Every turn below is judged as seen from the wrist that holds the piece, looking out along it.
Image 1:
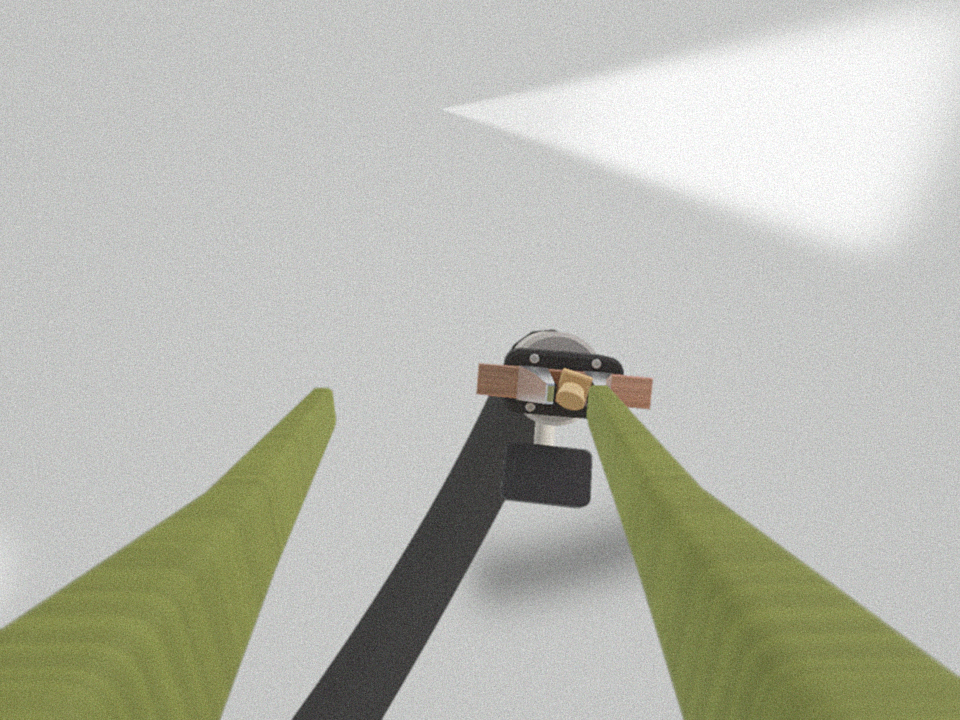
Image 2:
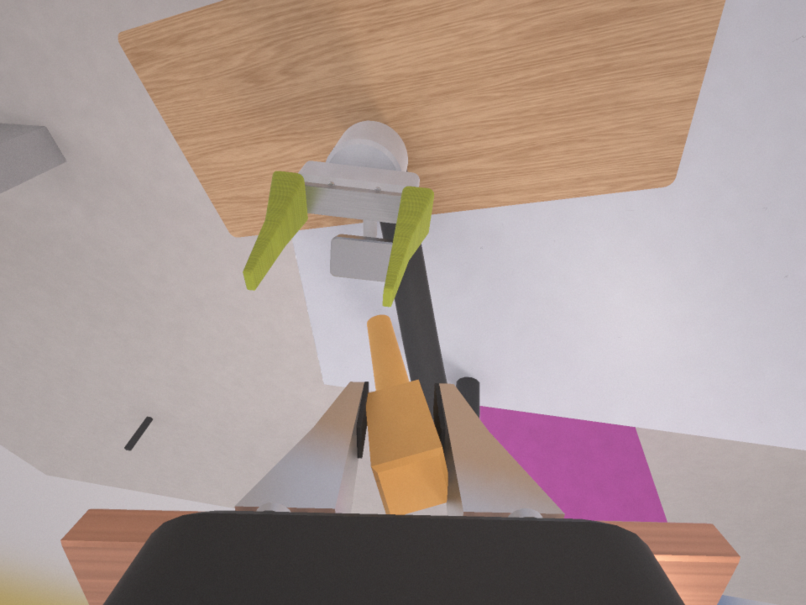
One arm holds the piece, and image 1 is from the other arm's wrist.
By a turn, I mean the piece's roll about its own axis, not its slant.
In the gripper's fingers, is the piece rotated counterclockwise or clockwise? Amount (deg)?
Counterclockwise, 13 deg
